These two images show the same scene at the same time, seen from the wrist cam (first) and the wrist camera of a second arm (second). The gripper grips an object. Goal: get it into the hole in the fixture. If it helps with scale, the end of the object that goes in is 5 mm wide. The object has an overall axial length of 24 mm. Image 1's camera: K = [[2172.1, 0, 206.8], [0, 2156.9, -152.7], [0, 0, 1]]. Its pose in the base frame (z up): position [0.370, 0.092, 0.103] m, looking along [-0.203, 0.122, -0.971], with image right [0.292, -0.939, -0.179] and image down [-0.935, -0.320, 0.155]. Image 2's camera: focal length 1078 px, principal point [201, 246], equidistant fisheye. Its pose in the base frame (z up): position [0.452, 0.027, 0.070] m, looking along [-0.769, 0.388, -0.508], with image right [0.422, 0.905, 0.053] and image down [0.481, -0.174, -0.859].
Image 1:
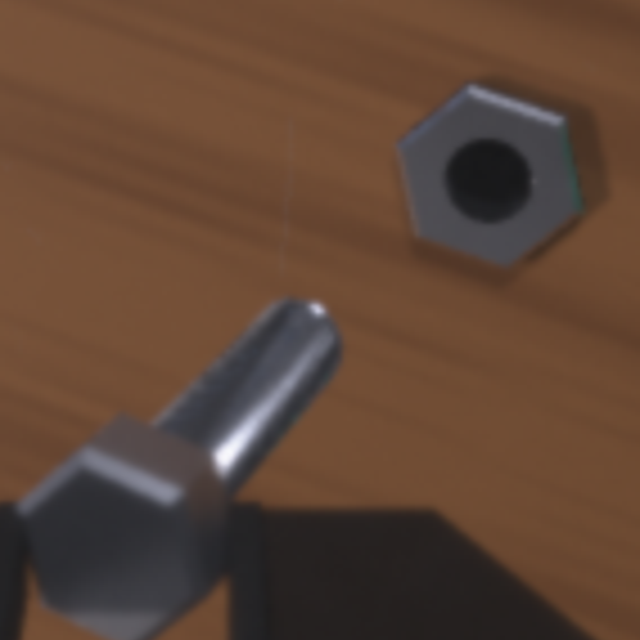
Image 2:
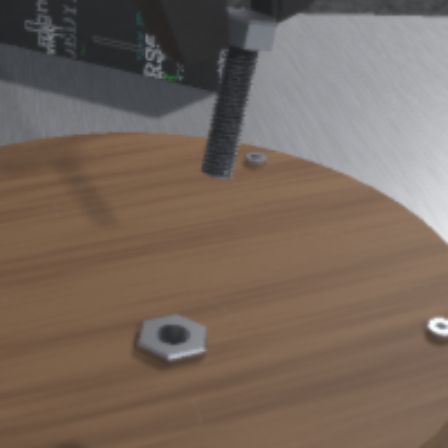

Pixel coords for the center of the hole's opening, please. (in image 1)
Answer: [488, 181]
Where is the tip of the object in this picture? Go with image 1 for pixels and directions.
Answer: [299, 342]
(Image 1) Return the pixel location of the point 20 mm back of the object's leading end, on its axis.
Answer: [148, 509]
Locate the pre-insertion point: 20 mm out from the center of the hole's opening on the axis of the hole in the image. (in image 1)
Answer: [468, 296]
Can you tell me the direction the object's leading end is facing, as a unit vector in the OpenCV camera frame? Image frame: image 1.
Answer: [0.36, -0.15, 0.92]
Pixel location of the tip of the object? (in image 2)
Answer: [216, 173]
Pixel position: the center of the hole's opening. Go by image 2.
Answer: [173, 334]
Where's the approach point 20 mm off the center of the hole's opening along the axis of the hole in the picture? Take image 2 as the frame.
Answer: [178, 222]
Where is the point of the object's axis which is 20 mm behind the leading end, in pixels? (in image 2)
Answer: [243, 44]
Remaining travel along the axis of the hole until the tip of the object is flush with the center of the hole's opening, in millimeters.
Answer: 25 mm
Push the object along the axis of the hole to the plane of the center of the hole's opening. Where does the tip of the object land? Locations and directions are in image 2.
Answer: [207, 312]
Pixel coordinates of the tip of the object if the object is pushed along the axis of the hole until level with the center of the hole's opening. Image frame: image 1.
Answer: [354, 192]
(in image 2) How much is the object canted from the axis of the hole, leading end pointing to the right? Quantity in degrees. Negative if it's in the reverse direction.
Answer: -8
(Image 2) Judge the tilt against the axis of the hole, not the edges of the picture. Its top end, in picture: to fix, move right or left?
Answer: left
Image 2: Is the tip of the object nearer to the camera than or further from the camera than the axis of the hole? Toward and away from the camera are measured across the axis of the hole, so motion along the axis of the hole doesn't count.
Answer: further
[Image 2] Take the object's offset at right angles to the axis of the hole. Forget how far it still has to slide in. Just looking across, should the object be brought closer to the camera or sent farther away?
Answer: closer
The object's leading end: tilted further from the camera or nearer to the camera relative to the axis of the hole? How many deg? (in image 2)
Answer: nearer, 8°
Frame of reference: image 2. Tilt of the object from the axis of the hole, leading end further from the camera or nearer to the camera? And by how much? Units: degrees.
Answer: nearer, 8°
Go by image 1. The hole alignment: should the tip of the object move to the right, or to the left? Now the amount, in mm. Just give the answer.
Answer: right, 8 mm
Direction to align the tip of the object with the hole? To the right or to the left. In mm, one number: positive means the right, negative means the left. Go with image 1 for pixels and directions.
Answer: 8
